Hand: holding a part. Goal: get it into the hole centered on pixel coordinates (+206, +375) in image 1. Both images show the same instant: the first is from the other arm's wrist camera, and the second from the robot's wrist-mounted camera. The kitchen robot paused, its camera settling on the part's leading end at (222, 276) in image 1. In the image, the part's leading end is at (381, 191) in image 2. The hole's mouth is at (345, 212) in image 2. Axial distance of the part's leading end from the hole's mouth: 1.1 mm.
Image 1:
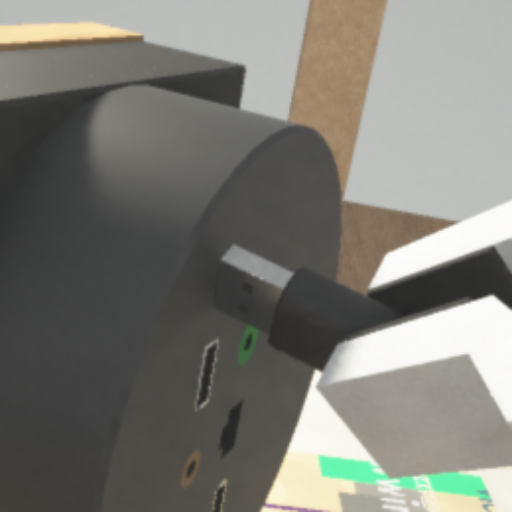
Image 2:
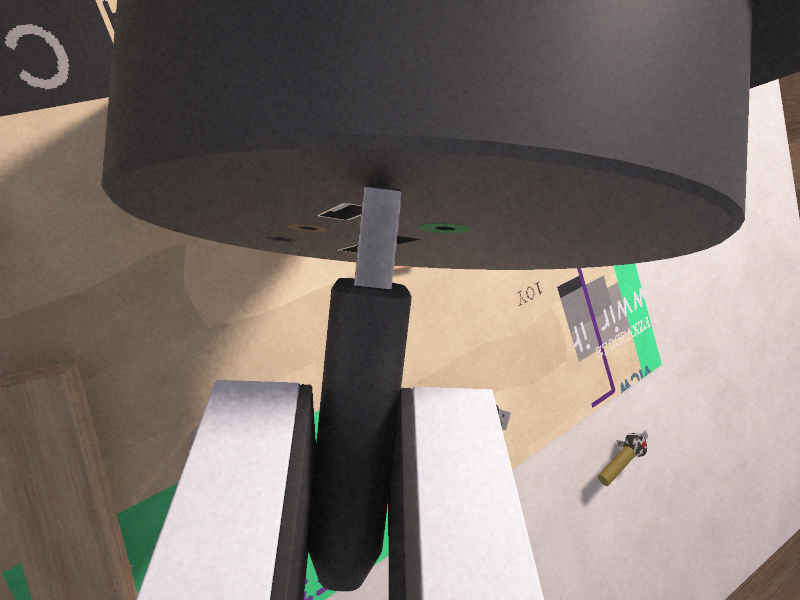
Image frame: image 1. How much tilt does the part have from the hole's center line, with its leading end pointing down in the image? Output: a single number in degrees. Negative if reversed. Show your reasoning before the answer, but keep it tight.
Leading end at (222, 276)
20 mm back along its center line: (326, 327)
If it were straight, that would be at (331, 310)
The difference has a component of 16.3 px down in the image
At about 6.08 px/mm, that's 16.3 / 6.08 = 2.7 mm
Its rear end leans asin(2.7 / 20) = 8° that way, so its leading end points up in the image
So: -8

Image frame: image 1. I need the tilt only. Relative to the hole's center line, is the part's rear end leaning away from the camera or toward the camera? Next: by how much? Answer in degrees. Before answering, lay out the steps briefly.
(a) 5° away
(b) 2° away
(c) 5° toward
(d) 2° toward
If it were straight, the part would be seen about 70° from end-on
It's seen about 75° from end-on
Its rear end leans 75 - 70 = 5° away from the camera, so its leading end points toward the camera
So: a

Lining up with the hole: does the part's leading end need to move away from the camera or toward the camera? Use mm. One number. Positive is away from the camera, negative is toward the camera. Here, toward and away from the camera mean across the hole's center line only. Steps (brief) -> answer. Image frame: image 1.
Image 1: leading end at (222, 276), hole at (206, 375)
Image 2: leading end at (381, 191), hole at (345, 212)
Let g be the gap along the axis, d the offset away from image 1's camera, and s the offset downward in image 1
s ≈ -17.5 mm
In image 1 it looks -3.1 mm out along the axis: 0.94 g + 0.33 d + 0.02 s = -3.1
In image 2 it looks 4.4 mm across the axis (right is positive): 0.7 d - 0.72 s = 4.4
Solving: g = 1.2 mm, d = -11.7 mm
So: 11.7

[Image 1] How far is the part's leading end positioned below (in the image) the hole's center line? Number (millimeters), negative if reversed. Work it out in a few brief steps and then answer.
Leading end at (222, 276), hole at (206, 375)
Gap along the axis ≈ 1.1 mm
Pushed straight in, it lands at (216, 274)
Its miss has a component of 98.7 px up in the image
Scale that way ≈ 5.64 px/mm
Offset = 98.7 / 5.64 = 17.5 mm
So: -17.5

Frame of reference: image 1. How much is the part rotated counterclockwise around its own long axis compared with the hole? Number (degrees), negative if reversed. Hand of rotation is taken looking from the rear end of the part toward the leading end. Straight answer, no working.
23

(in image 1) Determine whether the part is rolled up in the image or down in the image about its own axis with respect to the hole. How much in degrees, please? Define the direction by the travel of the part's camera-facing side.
down, 23°
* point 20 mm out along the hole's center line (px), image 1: (306, 410)
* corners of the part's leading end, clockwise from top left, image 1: (232, 243), (224, 292), (211, 307), (219, 258)
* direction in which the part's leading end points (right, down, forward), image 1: [-0.87, -0.45, 0.21]
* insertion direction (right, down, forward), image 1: [-0.90, -0.32, 0.30]
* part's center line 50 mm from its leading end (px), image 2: (343, 555)
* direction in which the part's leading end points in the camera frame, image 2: [0.11, -0.99, -0.12]
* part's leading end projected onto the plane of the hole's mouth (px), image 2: (382, 182)

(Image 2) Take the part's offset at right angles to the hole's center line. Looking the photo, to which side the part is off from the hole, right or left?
Right

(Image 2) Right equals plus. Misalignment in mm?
5.0 mm
